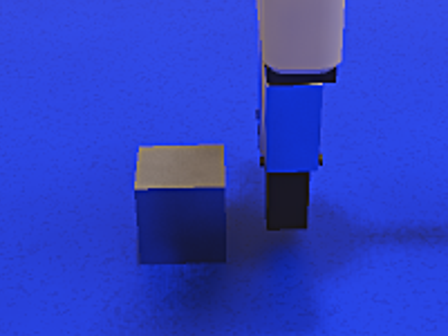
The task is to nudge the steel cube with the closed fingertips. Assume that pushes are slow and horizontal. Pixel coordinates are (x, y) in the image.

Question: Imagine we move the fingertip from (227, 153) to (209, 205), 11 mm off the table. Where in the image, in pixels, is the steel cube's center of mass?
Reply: (182, 204)

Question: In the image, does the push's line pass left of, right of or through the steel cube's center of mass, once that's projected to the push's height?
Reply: Right of it

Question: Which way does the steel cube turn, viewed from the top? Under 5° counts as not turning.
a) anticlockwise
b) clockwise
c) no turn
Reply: b
